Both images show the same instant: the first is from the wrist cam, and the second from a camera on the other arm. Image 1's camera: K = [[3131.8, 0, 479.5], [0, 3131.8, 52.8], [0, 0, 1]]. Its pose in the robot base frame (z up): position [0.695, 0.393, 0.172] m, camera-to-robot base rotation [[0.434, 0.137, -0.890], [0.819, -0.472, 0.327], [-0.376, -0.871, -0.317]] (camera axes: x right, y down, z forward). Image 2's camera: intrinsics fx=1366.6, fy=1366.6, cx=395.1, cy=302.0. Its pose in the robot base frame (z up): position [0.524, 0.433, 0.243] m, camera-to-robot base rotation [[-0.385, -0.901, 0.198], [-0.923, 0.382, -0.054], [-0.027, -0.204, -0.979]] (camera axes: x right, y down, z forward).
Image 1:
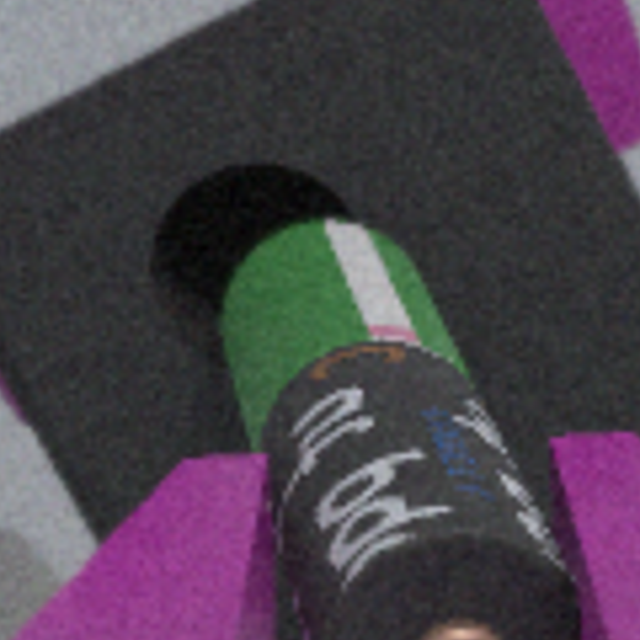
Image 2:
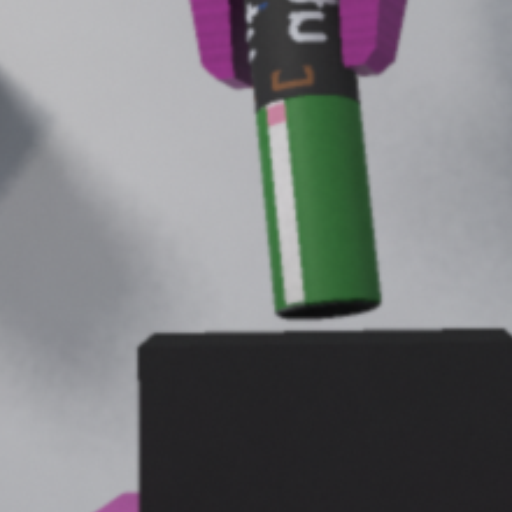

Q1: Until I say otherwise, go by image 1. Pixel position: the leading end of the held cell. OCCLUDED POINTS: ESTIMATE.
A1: [324, 318]
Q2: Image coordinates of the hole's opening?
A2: [258, 268]
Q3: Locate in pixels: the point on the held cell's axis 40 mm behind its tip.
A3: [441, 622]
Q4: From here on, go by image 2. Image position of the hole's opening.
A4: [350, 333]
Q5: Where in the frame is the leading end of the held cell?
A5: [329, 312]
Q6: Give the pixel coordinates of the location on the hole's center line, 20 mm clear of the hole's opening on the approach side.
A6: [347, 124]
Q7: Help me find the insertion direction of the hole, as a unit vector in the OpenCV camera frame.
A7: [0.02, 1.00, -0.05]
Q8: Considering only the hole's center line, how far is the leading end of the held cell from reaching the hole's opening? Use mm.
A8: 2.2 mm
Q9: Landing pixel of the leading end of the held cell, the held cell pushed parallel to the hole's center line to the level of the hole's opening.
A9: [329, 334]
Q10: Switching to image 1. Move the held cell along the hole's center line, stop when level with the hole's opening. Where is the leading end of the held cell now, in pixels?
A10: [325, 308]
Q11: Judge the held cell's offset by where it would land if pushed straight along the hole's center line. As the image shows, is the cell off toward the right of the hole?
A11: Yes
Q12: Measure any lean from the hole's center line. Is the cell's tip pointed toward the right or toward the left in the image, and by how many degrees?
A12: Toward the left, 7.0°
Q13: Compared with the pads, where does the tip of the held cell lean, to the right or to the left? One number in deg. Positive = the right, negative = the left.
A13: -6.8
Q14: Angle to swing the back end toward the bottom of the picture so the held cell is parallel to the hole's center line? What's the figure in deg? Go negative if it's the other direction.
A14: -2.6
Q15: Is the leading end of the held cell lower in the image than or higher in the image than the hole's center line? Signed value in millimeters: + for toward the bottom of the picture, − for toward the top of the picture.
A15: 2.1
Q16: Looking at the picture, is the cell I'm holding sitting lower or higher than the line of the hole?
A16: lower
